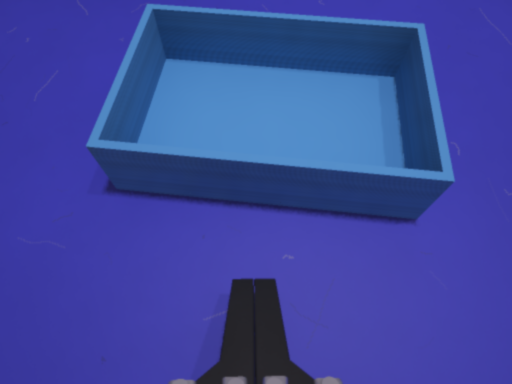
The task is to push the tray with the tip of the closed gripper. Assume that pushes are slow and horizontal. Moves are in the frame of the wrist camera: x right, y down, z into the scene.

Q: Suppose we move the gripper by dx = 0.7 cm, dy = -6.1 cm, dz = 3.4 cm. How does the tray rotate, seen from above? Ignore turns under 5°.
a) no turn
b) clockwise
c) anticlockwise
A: a

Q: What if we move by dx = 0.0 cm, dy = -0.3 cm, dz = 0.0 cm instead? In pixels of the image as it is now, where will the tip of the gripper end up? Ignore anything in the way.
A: (254, 286)
